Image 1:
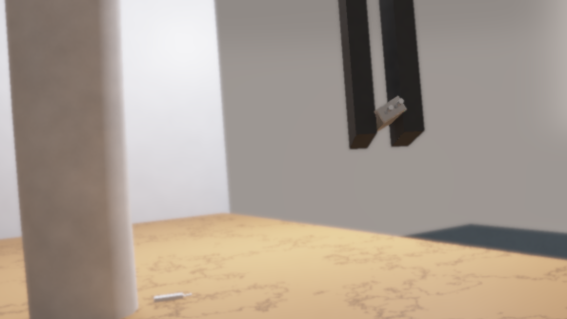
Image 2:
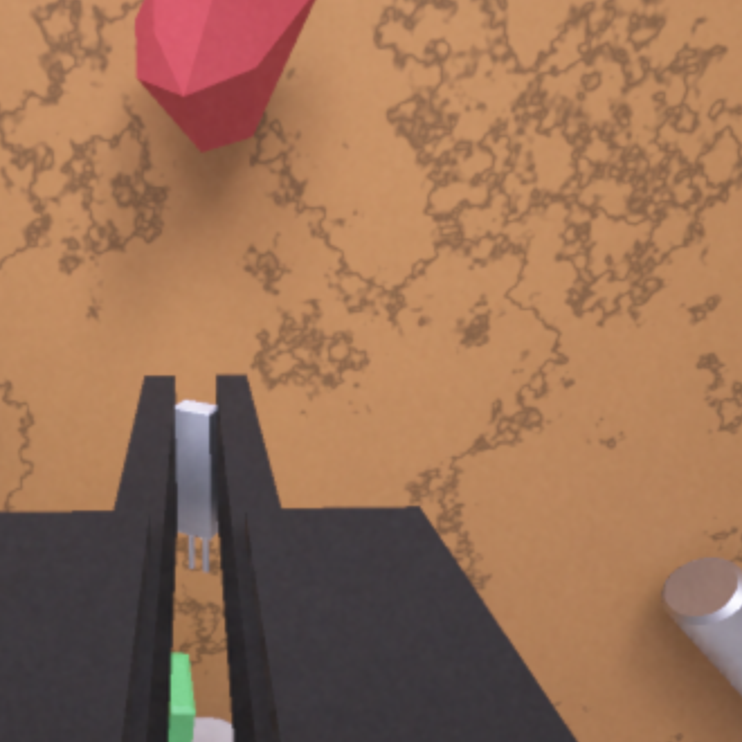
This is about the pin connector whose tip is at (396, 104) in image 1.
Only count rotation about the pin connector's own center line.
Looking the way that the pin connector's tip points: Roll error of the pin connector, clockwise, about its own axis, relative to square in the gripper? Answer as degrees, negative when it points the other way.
29
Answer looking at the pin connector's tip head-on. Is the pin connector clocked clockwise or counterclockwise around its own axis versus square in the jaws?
Counterclockwise
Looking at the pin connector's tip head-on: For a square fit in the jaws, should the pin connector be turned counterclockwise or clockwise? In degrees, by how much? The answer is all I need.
Clockwise, 29 degrees
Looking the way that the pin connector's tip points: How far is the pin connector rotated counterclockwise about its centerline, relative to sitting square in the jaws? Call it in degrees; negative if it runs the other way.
-29
